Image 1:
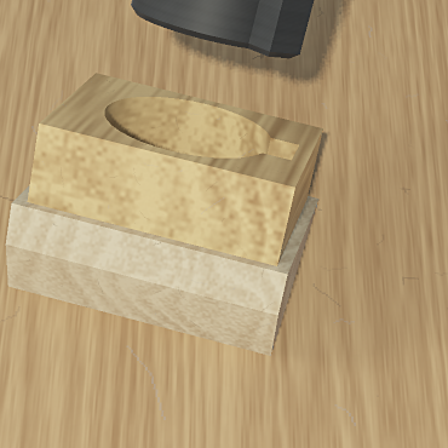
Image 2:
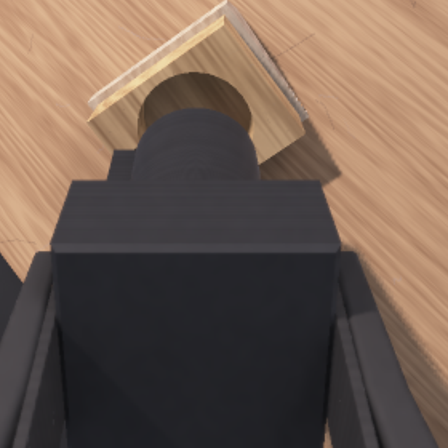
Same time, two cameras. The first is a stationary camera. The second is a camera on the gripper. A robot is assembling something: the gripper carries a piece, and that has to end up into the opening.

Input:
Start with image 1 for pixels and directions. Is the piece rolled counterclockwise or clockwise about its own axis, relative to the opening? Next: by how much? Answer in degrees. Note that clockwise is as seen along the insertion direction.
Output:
Clockwise, 37 deg

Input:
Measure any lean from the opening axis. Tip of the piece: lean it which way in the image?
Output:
Right

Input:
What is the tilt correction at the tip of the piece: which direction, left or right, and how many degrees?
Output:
Right, 3°

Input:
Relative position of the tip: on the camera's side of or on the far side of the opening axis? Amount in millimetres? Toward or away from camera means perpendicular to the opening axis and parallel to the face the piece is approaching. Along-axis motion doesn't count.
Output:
Far side, 2 mm

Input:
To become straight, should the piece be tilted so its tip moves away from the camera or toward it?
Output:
It should be tilted so its tip moves away from the camera.

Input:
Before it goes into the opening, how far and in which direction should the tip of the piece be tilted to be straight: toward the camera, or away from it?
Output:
7° away from the camera
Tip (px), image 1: (208, 29)
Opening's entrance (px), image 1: (188, 126)
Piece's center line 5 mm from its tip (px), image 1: (214, 4)
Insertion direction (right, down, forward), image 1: [-0.18, 0.89, 0.41]
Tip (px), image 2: (195, 161)
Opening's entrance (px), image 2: (195, 128)
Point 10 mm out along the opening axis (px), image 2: (193, 141)
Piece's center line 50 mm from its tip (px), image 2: (195, 301)
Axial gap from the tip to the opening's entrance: 20 mm
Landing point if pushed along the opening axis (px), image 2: (199, 133)
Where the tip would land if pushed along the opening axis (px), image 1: (190, 123)
